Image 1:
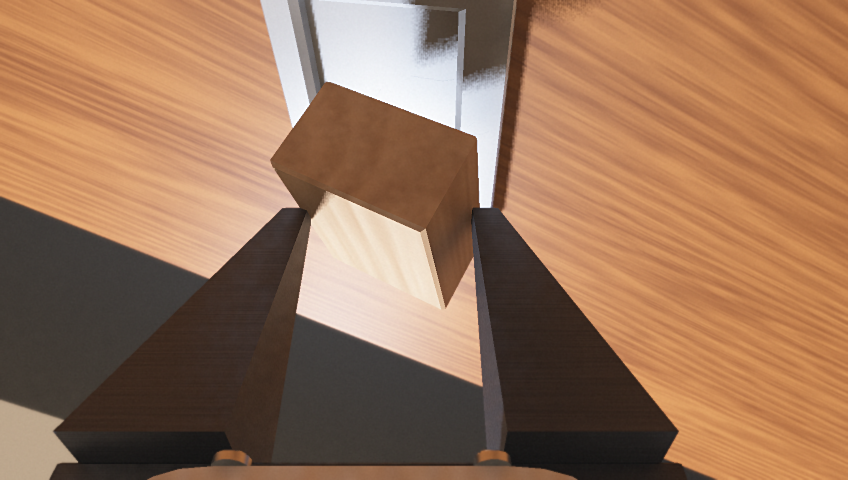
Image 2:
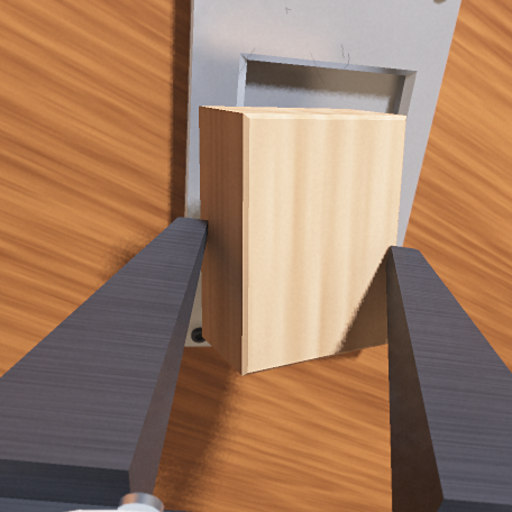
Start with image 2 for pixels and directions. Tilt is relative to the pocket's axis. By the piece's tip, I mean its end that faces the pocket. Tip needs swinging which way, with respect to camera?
Toward the camera.

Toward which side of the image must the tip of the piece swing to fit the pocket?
Right

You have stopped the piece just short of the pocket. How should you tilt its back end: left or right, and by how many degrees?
Left, 23°

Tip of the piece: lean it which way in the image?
Right

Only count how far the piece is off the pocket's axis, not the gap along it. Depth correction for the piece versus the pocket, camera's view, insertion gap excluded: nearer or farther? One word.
farther

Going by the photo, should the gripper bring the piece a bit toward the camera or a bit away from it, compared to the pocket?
A bit away from the camera, 5.5 mm.

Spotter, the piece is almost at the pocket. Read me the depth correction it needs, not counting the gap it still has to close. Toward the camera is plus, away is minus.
-5.5 mm

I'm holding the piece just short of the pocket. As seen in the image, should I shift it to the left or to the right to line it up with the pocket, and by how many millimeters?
To the right, 14.0 mm
